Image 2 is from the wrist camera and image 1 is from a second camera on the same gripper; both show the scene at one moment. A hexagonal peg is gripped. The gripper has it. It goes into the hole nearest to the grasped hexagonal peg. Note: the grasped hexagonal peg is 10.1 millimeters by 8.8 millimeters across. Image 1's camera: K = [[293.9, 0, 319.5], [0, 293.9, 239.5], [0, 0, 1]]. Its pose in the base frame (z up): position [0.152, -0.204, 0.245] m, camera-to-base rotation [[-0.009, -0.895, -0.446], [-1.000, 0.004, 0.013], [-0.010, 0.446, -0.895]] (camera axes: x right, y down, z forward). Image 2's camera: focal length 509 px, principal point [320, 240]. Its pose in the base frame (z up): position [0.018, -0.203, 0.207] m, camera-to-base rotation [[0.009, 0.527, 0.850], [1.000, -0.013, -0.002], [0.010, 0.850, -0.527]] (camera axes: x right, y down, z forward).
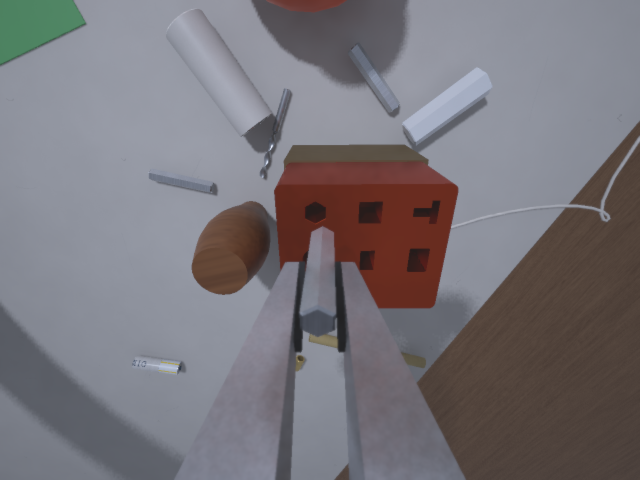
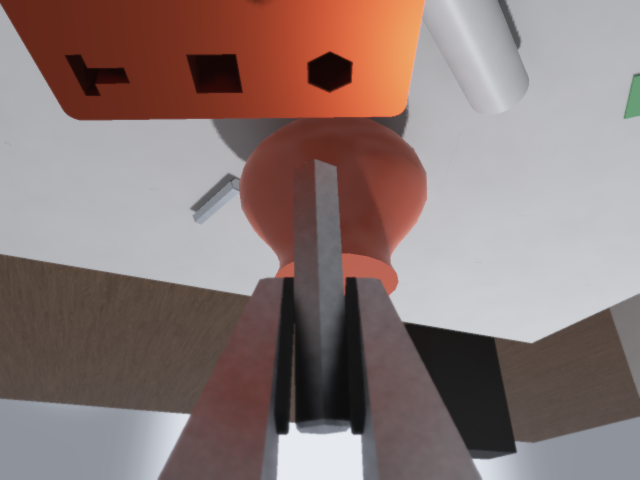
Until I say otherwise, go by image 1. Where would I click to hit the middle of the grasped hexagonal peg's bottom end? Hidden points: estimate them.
[322, 237]

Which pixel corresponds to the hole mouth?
[315, 213]

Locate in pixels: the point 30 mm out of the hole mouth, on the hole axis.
[313, 240]

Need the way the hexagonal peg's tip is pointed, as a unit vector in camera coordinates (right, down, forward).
[0.03, -0.42, 0.91]

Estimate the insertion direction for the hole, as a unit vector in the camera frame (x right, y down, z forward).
[0.01, -0.45, 0.89]

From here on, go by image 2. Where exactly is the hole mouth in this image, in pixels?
[329, 72]

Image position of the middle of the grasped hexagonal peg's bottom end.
[314, 172]

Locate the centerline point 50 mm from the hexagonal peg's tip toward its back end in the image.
[323, 424]

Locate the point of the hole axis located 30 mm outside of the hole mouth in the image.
[332, 171]

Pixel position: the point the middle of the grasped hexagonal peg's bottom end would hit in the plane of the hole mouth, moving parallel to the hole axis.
[314, 76]

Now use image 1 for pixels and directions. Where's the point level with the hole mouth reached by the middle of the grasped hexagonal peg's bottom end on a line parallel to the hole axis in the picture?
[322, 211]

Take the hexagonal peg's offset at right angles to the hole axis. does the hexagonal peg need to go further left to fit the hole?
yes

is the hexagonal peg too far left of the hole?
no

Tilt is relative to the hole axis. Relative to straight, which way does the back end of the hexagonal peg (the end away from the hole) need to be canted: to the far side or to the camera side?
Far side

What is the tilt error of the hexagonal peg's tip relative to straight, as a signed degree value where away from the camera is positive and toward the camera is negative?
+1.7°

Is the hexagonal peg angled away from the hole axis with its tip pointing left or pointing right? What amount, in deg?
Right, 1.4°

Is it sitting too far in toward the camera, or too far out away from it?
Too far in toward the camera

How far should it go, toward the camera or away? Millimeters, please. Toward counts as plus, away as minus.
-1.1 mm

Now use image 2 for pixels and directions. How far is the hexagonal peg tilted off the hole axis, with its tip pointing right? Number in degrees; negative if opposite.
-1.3
